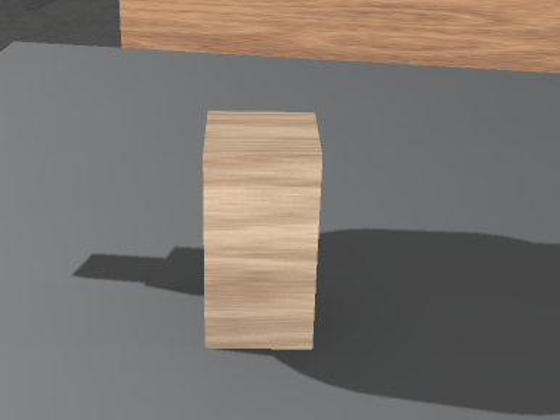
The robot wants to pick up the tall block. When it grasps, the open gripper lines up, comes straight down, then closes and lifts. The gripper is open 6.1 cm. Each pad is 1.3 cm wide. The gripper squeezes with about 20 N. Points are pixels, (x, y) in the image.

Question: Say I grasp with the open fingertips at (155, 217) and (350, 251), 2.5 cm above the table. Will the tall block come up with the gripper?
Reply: Yes.
